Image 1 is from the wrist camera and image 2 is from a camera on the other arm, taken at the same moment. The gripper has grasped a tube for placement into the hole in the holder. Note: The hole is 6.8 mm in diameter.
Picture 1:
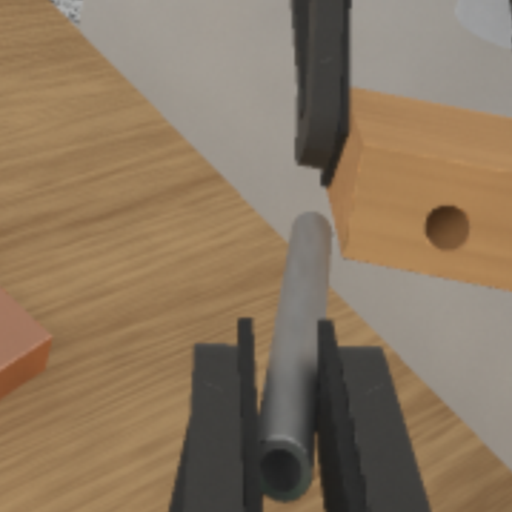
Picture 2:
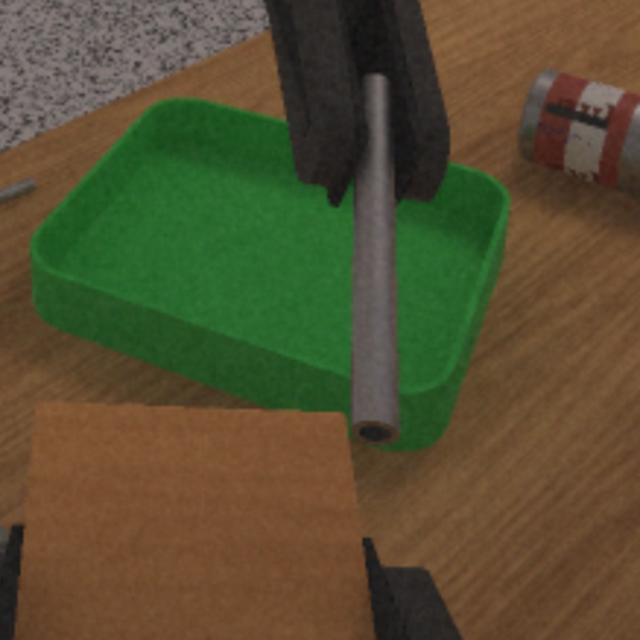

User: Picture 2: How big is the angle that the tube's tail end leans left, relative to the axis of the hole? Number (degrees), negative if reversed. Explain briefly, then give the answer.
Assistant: Tip at [374, 433]
50 mm back along its center line: [374, 130]
If it were straight, that would be at [328, 135]
The difference has a component of 45.3 px right
At about 6.35 px/mm, that's 45.3 / 6.35 = 7.1 mm
Its tail end leans asin(7.1 / 50) = 8° that way, so its tip points left
=> -8
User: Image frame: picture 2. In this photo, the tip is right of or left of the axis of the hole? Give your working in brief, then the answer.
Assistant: Tip at [374, 433], hole at [212, 453]
Gap along the axis ≈ 4.7 mm
Pushed straight in, it lands at [380, 470]
Its miss has a component of 166.4 px right
Scale that way ≈ 8.27 px/mm
Offset = 166.4 / 8.27 = 20.1 mm
=> Right
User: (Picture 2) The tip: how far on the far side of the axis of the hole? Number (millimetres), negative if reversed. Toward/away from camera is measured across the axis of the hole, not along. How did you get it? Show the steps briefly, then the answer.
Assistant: Picture 2: tip at [374, 433], hole at [212, 453]
Picture 1: tip at [311, 232], hole at [447, 228]
Let g be the gap along the axis, d the offset away from picture 2's camera, and s the offset to the right in picture 2
s ≈ 20.1 mm
In picture 2 it looks 2.2 mm out along the axis: 0.88 g - 0.47 d + 0.04 s = 2.2
In picture 1 it looks -6.8 mm out along the axis: 0.43 g + 0.65 d - 0.62 s = -6.8
Solving: g = 4.6 mm, d = 5.7 mm
=> 5.7
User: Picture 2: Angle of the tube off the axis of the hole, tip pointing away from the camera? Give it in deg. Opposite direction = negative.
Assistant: 1
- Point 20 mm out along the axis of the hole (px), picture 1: [478, 295]
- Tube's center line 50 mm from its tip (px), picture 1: [288, 415]
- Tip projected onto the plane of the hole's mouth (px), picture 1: [309, 218]
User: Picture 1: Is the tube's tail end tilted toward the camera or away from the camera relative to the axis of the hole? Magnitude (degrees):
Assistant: Toward, 6°
